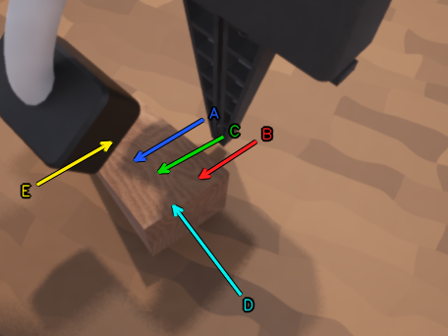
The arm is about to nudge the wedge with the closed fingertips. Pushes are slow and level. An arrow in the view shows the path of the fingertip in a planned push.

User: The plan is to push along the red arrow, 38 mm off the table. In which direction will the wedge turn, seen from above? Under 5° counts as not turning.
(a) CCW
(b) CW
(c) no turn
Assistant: b
